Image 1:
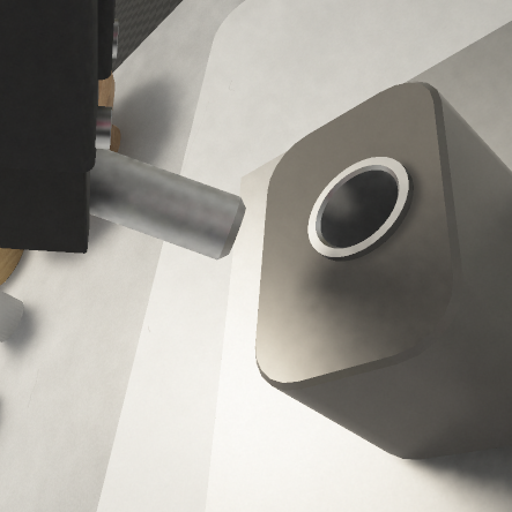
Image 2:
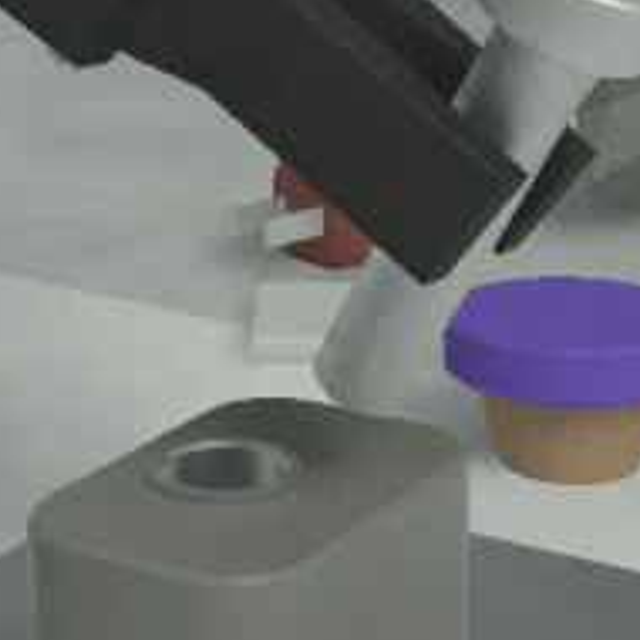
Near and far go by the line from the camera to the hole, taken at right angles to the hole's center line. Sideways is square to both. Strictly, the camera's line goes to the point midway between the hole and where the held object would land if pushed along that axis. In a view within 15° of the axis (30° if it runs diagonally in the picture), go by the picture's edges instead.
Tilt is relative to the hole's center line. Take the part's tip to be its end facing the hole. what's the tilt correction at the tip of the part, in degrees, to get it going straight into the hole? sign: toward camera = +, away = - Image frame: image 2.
+26.1°

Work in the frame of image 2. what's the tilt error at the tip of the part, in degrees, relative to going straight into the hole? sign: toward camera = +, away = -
-26.1°

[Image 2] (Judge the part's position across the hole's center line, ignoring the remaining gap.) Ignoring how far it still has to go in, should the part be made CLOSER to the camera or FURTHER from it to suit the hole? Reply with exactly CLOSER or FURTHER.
FURTHER

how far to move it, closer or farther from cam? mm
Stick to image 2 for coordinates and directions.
farther, 3.8 mm

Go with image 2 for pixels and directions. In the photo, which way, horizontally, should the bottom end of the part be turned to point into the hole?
Right

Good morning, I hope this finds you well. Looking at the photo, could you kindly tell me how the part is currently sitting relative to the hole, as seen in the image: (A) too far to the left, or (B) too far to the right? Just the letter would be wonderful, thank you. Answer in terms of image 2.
B
